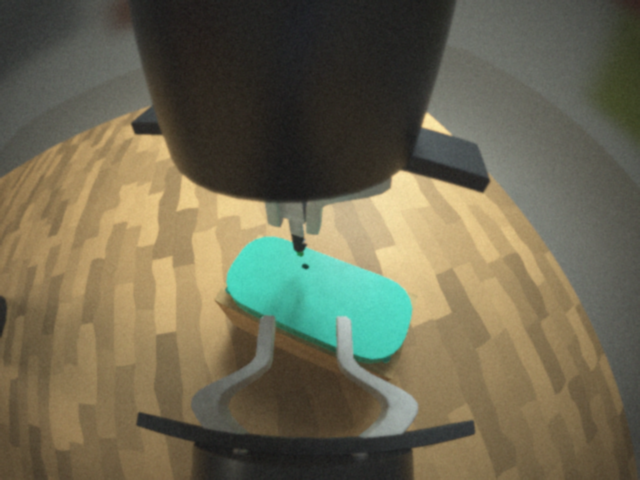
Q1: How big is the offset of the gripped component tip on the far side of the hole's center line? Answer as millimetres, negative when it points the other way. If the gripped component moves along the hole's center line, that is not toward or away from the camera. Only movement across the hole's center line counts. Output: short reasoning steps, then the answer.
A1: Tip at (300,254), hole at (305,266)
Gap along the axis ≈ 11.5 mm
Pushed straight in, it lands at (301,266)
Its miss has a component of 0.5 px to the far side
Scale that way ≈ 1.59 px/mm
Offset = 0.5 / 1.59 = 0.3 mm
Final answer: 0.3
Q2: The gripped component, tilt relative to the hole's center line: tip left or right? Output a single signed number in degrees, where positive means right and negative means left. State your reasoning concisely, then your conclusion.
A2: Tip at (300,254)
30 mm back along its center line: (294,213)
If it were straight, that would be at (297,214)
The difference has a component of 3.3 px left
At about 2.4 px/mm, that's 3.3 / 2.4 = 1.4 mm
Its tail end leans asin(1.4 / 30) = 3° that way, so its tip points right
Final answer: 3
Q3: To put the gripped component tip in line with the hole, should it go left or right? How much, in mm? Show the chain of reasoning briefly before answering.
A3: Tip at (300,254), hole at (305,266)
Gap along the axis ≈ 11.5 mm
Pushed straight in, it lands at (301,266)
Its miss has a component of 4.3 px left
Scale that way ≈ 1.85 px/mm
Offset = 4.3 / 1.85 = 2.3 mm
Final answer: 2.3 mm right
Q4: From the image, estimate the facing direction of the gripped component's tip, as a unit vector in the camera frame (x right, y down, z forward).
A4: [0.02, 0.61, 0.79]
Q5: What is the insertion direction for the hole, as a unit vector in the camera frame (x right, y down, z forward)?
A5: [-0.02, 0.59, 0.80]
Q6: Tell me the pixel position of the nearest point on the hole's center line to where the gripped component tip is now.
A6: (304,254)
